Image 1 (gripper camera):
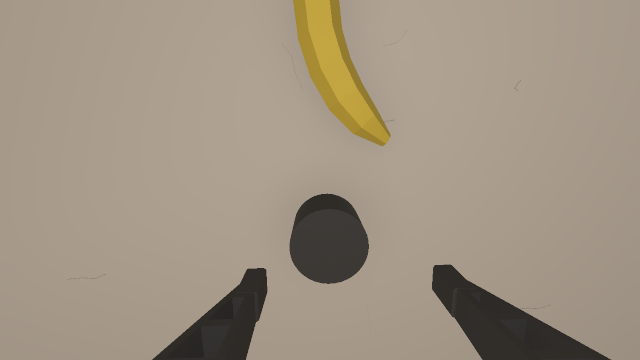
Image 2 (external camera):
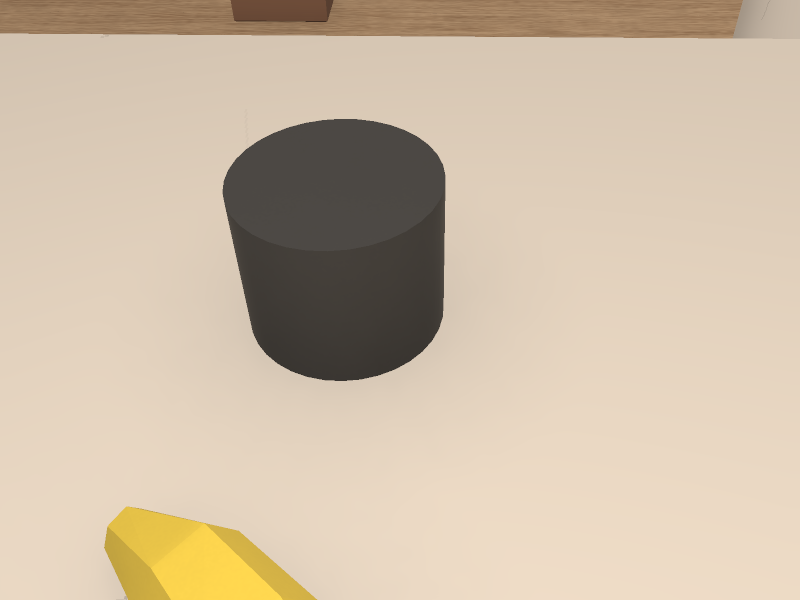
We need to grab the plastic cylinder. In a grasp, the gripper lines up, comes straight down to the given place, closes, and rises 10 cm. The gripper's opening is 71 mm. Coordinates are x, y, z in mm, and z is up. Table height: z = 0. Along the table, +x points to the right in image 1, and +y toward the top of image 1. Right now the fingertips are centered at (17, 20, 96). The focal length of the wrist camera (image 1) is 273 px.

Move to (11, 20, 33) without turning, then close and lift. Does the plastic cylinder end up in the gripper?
Yes.
